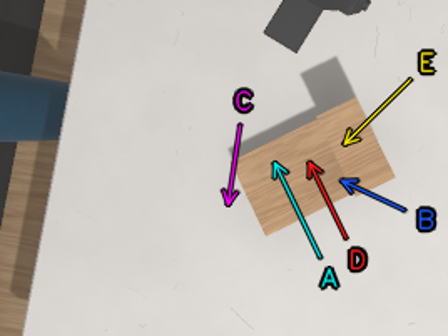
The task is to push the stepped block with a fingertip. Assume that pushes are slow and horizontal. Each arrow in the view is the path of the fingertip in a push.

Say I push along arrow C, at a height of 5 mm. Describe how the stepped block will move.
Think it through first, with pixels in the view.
The push goes from (240, 124) to (228, 204).
In the view, it goes mostly down.
The center of mass is at (330, 158).
The push's line passes left of the center of mass.
Pushing down, left of the center of mass, turns it counterclockwise.
Answer: It slides, and turns counterclockwise by about 25° (seen from above).
